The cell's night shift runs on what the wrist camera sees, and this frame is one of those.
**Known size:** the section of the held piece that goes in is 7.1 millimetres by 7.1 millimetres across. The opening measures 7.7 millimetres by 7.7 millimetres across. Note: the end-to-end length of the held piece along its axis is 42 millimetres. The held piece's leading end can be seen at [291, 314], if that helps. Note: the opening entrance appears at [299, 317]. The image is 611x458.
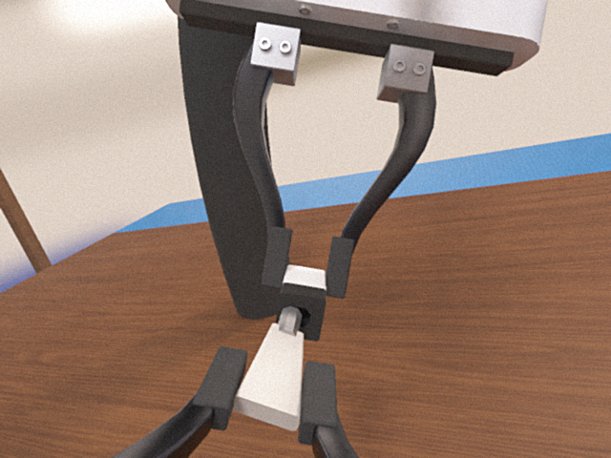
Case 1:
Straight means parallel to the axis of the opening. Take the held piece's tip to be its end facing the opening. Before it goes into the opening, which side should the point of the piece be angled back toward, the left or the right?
It should be angled back toward the left.

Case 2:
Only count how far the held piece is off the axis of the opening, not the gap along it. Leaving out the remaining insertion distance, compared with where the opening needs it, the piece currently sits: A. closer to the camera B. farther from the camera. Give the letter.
A

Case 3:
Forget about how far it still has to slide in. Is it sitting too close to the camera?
Yes

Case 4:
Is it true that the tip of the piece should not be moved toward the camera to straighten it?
Yes
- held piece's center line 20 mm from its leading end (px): [281, 354]
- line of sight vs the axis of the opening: 26 degrees
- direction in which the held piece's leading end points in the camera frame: [0.13, -0.43, 0.89]

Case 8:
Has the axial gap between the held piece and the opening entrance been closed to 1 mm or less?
yes
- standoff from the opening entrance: 1 mm
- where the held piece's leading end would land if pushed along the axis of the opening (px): [291, 313]
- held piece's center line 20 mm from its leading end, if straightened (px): [286, 342]
